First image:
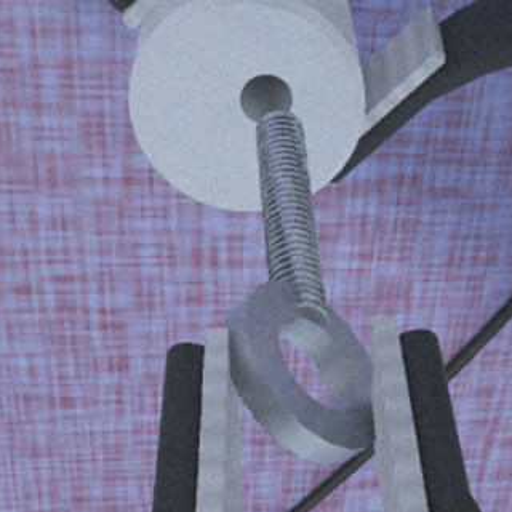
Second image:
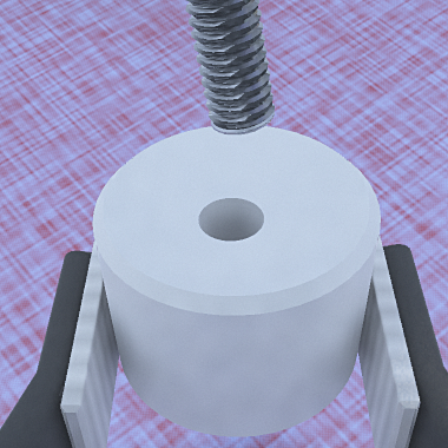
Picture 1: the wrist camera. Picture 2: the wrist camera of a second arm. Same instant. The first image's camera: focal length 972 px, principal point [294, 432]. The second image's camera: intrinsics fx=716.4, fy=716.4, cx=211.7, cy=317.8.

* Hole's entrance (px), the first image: [266, 100]
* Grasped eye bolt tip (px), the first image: [279, 129]
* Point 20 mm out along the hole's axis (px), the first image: [268, 196]
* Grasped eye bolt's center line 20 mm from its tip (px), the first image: [295, 273]
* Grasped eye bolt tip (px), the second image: [243, 119]
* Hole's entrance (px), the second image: [231, 218]
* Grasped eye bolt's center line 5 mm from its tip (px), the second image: [231, 54]
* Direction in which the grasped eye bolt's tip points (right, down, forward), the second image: [0.19, 0.72, 0.67]
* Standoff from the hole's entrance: 12.1 mm
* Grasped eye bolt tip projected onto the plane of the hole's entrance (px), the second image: [243, 240]
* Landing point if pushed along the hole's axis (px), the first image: [277, 75]
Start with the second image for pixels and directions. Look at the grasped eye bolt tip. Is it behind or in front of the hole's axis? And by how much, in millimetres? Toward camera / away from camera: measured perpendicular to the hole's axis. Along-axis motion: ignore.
2.9 mm in front
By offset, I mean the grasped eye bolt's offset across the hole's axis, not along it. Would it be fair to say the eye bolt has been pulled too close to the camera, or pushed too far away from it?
pulled
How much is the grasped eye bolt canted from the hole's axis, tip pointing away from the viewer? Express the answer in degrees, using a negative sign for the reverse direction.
-5
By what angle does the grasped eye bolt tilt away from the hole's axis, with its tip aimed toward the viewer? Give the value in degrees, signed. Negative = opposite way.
+5
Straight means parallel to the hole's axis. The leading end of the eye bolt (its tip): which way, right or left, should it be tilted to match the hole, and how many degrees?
Left, 9°
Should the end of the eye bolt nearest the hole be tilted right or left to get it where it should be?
left
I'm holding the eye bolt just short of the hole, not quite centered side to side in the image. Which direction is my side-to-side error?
Rightward.
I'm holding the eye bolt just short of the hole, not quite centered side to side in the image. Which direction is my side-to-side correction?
Leftward.
